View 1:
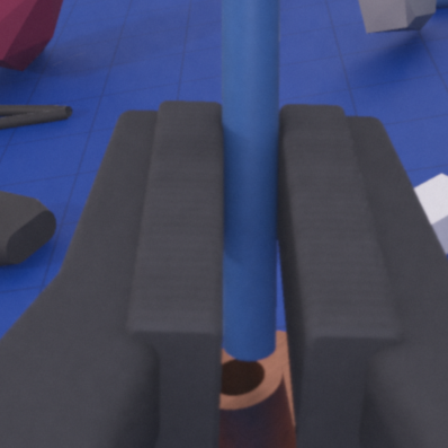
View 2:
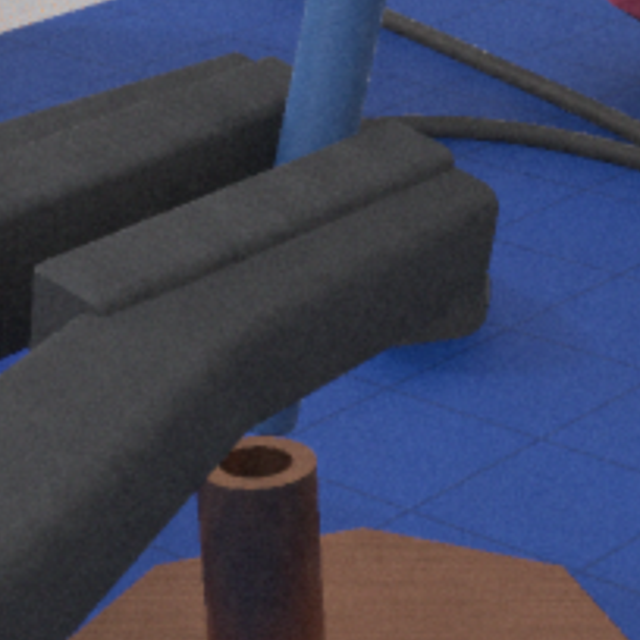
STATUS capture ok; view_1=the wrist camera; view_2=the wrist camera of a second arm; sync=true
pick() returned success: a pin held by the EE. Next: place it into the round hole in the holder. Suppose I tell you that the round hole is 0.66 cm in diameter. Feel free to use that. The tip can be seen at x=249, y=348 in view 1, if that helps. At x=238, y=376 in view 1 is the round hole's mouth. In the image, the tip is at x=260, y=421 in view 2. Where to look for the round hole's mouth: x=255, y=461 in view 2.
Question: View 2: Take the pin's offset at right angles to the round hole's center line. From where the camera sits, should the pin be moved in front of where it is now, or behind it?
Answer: behind
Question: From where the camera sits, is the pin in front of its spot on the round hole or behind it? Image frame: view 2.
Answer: in front
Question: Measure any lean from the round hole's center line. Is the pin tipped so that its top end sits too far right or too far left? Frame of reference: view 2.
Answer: right
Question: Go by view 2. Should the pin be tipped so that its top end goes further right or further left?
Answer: left
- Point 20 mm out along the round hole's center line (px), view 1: x=205, y=236
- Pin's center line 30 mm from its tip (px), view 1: x=250, y=97
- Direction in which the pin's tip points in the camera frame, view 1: [0.01, 0.96, 0.28]
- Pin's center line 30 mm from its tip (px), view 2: x=329, y=84
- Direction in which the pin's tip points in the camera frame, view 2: [-0.23, 0.83, 0.50]
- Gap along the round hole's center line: 5.0 mm
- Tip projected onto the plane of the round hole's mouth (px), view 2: x=263, y=474
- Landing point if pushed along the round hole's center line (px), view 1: x=256, y=381
